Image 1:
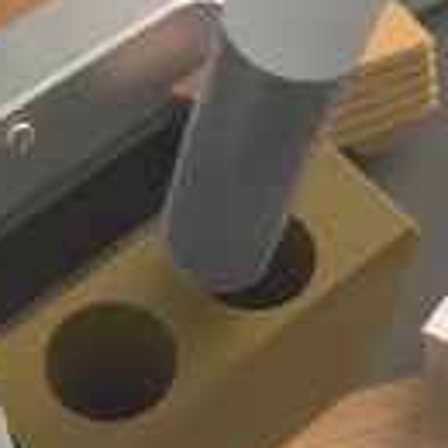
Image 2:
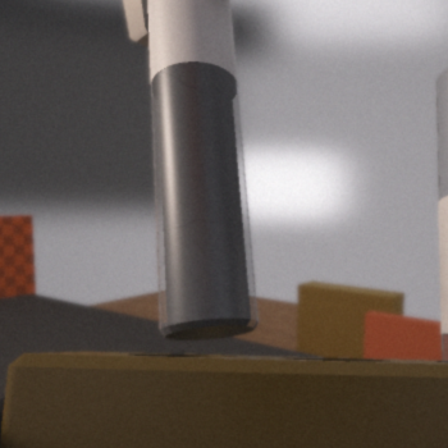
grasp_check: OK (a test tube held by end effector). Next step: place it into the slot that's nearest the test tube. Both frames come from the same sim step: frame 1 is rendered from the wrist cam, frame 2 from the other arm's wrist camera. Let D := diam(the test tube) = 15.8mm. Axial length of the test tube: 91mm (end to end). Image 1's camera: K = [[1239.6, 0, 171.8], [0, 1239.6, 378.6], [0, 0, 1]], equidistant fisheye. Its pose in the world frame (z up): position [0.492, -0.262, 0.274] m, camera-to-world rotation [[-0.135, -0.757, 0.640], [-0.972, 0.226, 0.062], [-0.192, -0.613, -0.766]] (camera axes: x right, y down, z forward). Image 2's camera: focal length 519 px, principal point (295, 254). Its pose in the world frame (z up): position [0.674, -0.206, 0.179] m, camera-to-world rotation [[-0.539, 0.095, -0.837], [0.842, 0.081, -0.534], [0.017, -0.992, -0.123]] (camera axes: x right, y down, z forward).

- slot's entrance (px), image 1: (252, 254)
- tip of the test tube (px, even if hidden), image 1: (213, 246)
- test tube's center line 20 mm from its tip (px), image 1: (244, 161)
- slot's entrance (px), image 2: (183, 355)
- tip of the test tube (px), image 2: (210, 333)
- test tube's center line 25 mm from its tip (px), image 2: (201, 190)
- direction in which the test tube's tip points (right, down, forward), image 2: [0.11, 0.96, -0.27]
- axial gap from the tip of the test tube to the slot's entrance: 0.4 cm
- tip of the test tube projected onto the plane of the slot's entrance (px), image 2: (209, 356)
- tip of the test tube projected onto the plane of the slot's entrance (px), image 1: (212, 260)

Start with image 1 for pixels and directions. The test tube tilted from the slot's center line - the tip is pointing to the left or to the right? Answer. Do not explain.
left

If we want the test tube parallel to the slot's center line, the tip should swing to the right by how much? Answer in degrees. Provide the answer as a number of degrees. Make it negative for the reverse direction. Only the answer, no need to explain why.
+10

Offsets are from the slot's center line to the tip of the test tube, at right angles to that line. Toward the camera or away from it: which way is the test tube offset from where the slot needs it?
Toward

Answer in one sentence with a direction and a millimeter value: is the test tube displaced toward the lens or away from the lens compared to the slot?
It is displaced 1 mm toward the lens.

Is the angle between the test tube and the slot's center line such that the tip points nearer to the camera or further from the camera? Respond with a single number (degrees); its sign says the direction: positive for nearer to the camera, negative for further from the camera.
+1

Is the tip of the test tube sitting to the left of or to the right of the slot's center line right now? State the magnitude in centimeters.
0.6 cm left

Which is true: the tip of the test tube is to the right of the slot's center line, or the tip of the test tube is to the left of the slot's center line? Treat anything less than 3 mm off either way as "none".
left
